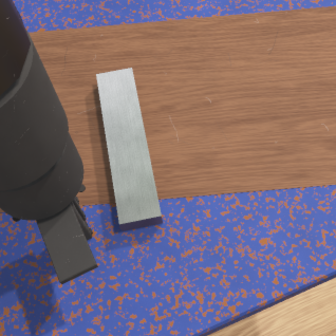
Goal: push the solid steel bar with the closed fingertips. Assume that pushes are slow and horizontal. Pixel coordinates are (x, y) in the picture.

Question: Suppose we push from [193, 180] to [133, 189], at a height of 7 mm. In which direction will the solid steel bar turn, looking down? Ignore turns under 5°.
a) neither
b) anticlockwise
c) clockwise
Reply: c
